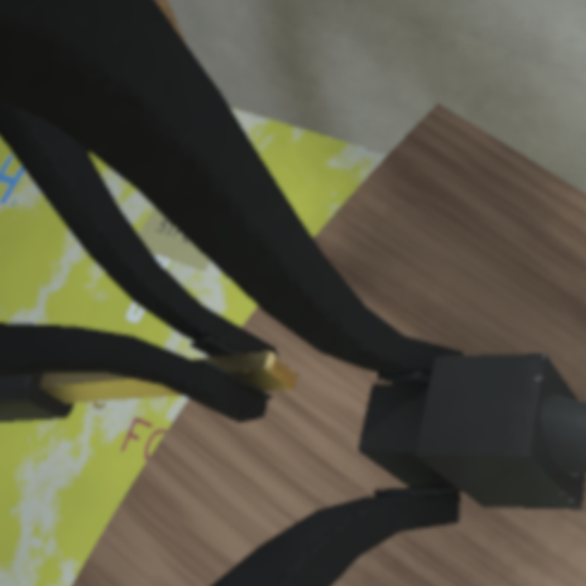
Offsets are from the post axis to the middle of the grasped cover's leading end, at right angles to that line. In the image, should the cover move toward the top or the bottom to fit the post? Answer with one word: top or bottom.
top
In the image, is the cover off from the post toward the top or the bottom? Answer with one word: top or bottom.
bottom
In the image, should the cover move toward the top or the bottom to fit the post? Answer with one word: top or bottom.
top
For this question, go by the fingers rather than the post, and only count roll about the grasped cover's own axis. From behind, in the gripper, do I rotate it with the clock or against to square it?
against
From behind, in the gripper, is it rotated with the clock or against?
with
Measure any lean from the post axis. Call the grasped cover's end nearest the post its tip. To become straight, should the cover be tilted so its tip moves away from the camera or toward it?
It should be tilted so its tip moves away from the camera.
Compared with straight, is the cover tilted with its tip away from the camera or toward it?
It's tilted with its tip toward the camera.
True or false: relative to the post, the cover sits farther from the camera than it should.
False
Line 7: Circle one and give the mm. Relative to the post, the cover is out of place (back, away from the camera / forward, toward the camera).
Forward, toward the camera, 7.8 mm
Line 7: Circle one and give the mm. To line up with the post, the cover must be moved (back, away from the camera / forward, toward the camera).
Back, away from the camera, 7.8 mm
